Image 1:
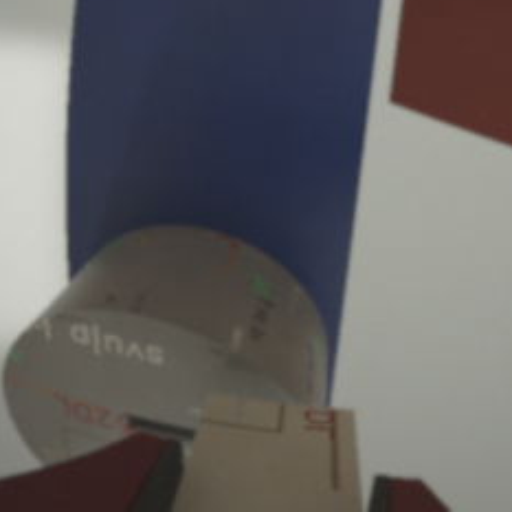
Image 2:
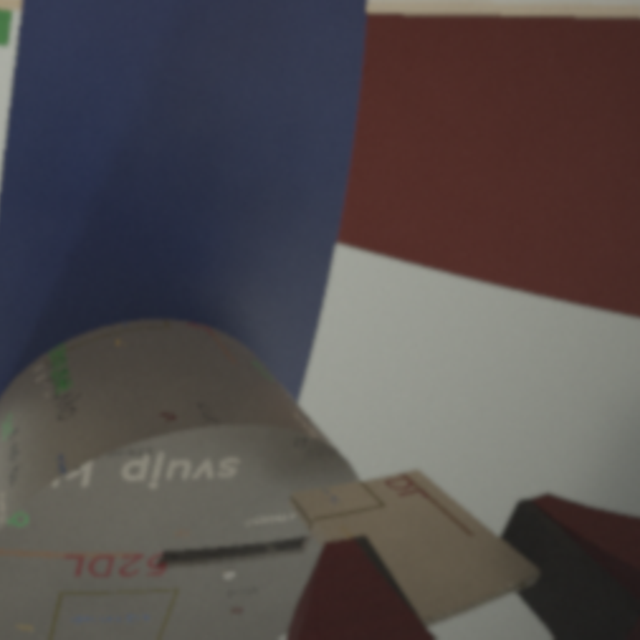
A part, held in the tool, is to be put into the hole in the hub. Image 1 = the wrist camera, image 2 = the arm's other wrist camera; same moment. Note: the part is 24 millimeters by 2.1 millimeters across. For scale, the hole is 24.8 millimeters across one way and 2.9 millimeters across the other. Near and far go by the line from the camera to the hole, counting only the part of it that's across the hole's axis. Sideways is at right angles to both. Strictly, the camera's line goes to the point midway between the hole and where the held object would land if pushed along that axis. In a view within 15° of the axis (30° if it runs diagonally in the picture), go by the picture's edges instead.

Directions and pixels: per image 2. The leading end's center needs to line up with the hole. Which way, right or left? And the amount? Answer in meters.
Left, 0.021 m
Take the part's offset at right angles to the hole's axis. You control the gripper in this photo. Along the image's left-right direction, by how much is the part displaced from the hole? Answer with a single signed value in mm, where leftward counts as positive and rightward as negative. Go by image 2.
-21 mm
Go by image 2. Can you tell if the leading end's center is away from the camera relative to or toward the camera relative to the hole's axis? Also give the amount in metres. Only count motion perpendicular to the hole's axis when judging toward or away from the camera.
Toward, 0.001 m
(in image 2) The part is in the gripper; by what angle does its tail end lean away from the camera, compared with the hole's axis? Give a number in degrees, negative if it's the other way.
-1
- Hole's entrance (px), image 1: (191, 436)
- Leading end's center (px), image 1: (280, 407)
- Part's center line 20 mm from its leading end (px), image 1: (271, 490)
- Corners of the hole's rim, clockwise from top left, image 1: (126, 415), (259, 442), (259, 452), (127, 426)
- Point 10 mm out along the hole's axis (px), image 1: (179, 472)
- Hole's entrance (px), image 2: (236, 553)
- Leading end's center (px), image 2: (356, 486)
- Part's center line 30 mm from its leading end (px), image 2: (465, 597)
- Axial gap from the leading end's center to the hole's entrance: 0.003 m
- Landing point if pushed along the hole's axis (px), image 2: (348, 476)
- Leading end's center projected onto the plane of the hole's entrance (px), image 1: (282, 397)
